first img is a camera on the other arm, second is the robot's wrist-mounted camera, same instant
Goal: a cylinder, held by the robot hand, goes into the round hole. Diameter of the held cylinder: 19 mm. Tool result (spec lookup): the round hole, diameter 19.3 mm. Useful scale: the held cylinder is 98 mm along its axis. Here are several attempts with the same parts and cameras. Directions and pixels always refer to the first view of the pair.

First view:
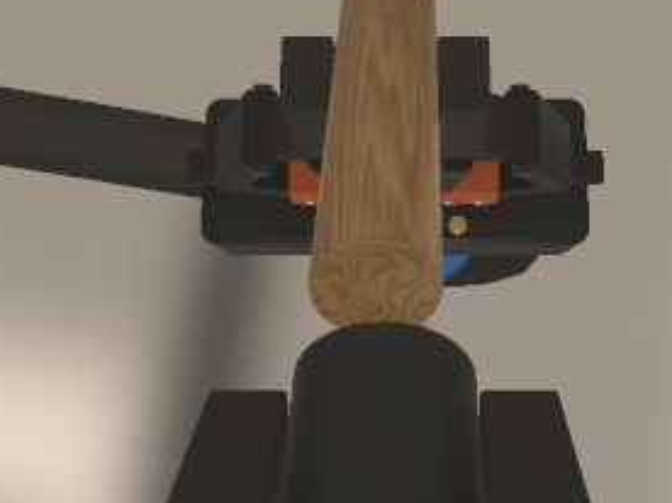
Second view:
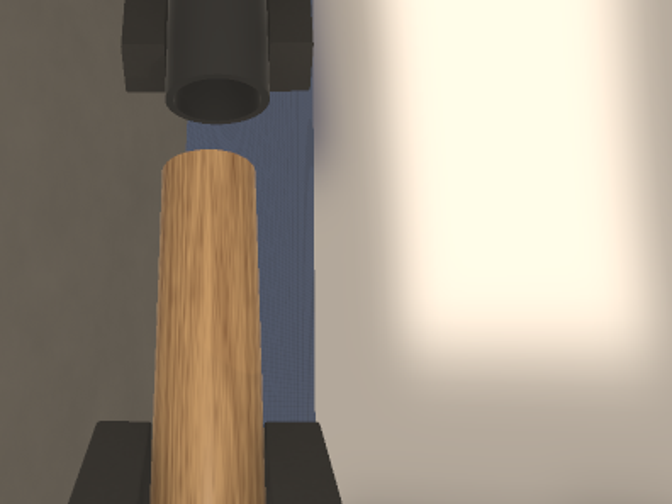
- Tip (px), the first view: [375, 287]

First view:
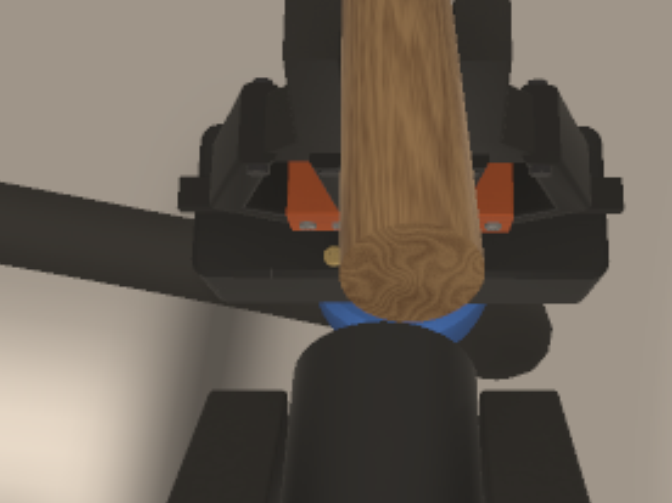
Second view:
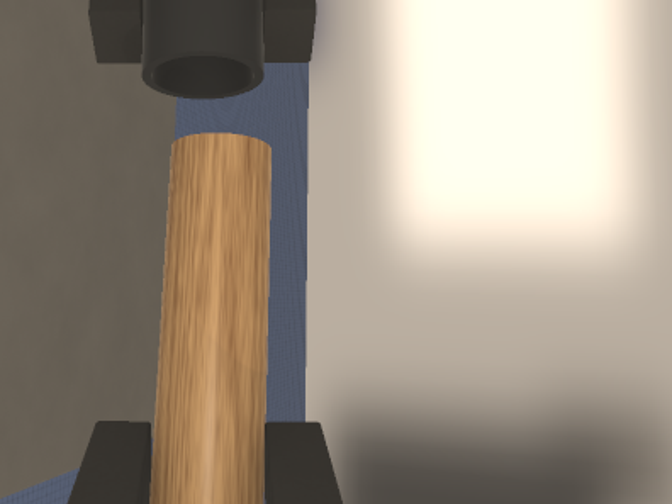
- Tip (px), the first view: [412, 274]
